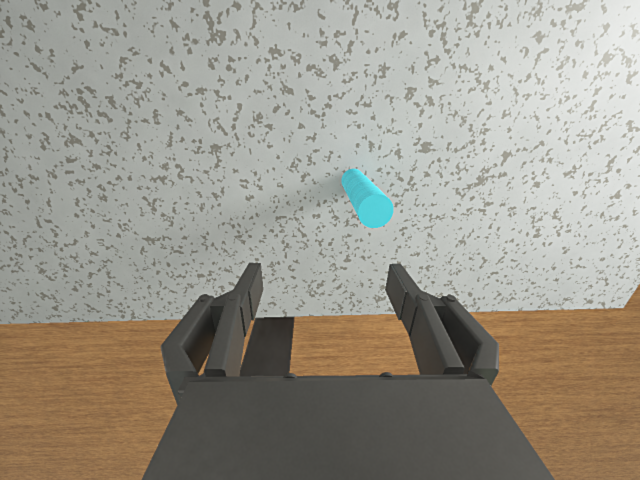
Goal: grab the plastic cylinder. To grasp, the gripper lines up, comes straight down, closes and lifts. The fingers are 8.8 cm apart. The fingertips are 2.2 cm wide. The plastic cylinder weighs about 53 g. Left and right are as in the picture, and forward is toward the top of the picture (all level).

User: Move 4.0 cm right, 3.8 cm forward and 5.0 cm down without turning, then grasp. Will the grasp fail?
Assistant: No.

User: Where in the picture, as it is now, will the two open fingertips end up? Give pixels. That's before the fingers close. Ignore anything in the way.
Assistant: [318, 202] and [423, 203]

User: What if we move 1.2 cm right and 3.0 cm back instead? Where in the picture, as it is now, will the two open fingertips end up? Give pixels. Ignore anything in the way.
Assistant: [282, 310] and [398, 310]

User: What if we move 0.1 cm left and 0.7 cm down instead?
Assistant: [262, 271] and [382, 271]

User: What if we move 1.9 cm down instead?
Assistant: [266, 262] and [380, 263]

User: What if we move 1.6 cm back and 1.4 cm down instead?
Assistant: [268, 283] and [380, 283]

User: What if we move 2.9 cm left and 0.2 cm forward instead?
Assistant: [220, 275] and [347, 275]

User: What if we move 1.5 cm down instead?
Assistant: [266, 265] and [381, 266]

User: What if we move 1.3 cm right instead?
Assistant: [280, 276] and [404, 276]

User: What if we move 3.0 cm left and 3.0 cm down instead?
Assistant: [231, 255] and [340, 256]
